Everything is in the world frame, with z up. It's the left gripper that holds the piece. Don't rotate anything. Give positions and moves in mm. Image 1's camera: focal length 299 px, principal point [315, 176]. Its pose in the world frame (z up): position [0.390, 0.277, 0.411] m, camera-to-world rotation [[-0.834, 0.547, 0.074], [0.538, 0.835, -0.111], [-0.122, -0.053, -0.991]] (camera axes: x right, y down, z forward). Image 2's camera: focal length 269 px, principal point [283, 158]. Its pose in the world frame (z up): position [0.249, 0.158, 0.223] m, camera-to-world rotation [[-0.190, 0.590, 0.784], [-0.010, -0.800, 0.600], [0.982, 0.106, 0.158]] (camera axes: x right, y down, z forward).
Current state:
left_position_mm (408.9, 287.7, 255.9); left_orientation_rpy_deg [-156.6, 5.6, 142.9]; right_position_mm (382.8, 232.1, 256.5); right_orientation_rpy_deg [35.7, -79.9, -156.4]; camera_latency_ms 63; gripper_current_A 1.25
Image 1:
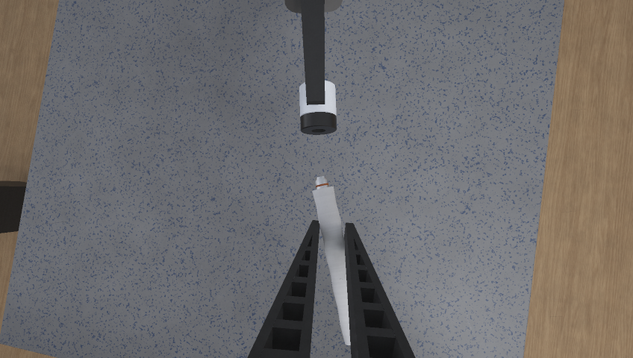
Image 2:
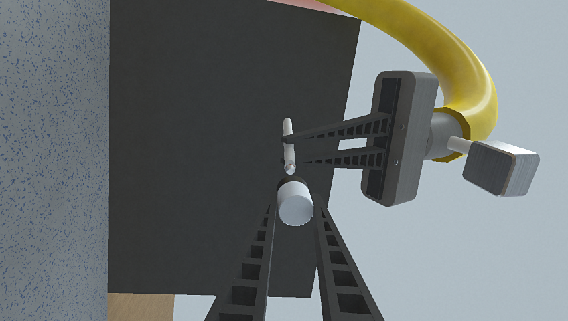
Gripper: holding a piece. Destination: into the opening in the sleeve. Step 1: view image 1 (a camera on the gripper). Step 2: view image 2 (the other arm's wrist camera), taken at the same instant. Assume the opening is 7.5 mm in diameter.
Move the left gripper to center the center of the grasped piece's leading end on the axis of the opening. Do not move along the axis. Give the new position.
(409.1, 287.6, 254.7)
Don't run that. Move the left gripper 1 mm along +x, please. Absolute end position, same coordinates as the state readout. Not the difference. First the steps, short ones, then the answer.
Now at (408.9, 287.7, 255.9)
Move by (1.0, 0.0, 0.0)
x: 408.9 + 1.0 = 409.9
y: 287.7 + 0.0 = 287.7
z: 255.9 + 0.0 = 255.9
Answer: (409.9, 287.7, 255.9)
